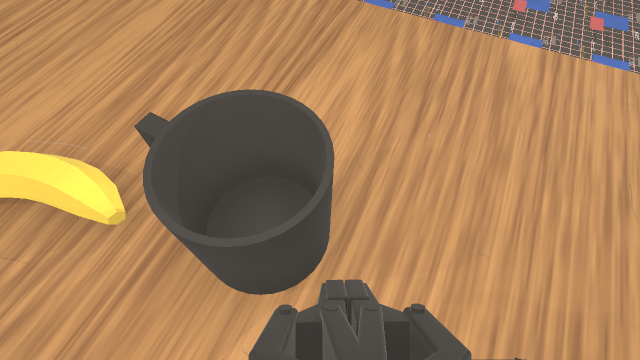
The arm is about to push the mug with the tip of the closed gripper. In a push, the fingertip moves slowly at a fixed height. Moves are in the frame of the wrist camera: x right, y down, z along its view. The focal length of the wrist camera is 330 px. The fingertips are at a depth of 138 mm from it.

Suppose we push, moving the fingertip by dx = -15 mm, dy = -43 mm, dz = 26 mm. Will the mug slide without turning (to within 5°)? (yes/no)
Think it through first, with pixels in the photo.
The push goes from (344, 305) to (309, 199).
In the photo, it goes mostly up.
The center of mass is at (249, 201). Projected to the push's height, it's at (240, 176).
The push's line passes right of the center of mass.
Pushing up, right of the center of mass, turns it counterclockwise.
Answer: no

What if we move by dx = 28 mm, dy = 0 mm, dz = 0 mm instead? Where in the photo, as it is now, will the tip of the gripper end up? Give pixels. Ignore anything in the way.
(410, 305)
